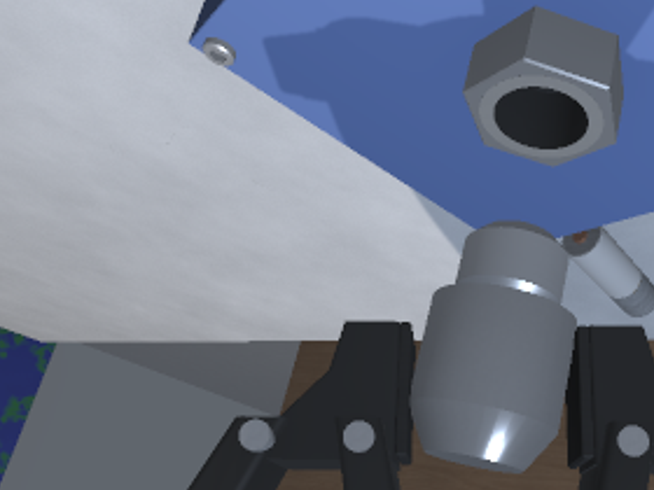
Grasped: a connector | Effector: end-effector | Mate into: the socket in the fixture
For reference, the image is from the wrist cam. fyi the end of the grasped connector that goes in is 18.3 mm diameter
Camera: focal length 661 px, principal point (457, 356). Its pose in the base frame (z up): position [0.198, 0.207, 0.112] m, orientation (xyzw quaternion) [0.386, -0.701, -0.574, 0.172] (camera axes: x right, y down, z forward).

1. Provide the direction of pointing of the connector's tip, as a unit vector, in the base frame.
[0.02, -0.03, -1.00]
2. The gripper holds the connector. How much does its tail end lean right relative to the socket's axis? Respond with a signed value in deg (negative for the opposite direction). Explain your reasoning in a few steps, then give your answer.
Tip at (519, 237)
30 mm back along its center line: (485, 404)
If it were straight, that would be at (486, 403)
The difference has a component of 1.1 px left
At about 6.19 px/mm, that's 1.1 / 6.19 = 0.2 mm
Its tail end leans asin(0.2 / 30) = 0° that way
=> 0
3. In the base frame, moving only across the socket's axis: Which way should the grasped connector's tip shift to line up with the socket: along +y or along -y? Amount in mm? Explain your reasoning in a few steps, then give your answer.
Move right ≈ -0.4 mm, along [-0.66, -0.75, 0.00]
Move to the far side ≈ 5.9 mm, along [-0.75, 0.66, 0.00]
y: -0.4 × -0.75 + 5.9 × 0.66 = 4.2 mm
=> 4.2 mm +y
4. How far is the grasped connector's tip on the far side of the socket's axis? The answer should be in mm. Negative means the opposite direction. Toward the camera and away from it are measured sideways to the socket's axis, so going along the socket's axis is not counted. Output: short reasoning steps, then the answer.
Tip at (519, 237), socket at (540, 119)
Gap along the axis ≈ 28.9 mm
Pushed straight in, it lands at (546, 100)
Its miss has a component of 20.4 px to the near side
Scale that way ≈ 3.45 px/mm
Offset = 20.4 / 3.45 = 5.9 mm
=> -5.9
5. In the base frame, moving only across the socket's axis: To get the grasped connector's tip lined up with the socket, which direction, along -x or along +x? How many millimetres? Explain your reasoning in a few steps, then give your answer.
Move right ≈ -0.4 mm, along [-0.66, -0.75, 0.00]
Move to the far side ≈ 5.9 mm, along [-0.75, 0.66, 0.00]
x: -0.4 × -0.66 + 5.9 × -0.75 = -4.2 mm
=> 4.2 mm -x
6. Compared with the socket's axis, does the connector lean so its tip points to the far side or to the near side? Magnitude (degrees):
2 deg to the near side
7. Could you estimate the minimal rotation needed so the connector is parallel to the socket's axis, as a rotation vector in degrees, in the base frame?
[2, 1, 0]
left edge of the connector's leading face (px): (483, 231)
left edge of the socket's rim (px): (493, 111)
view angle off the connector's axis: 65 deg
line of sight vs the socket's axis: 53 deg
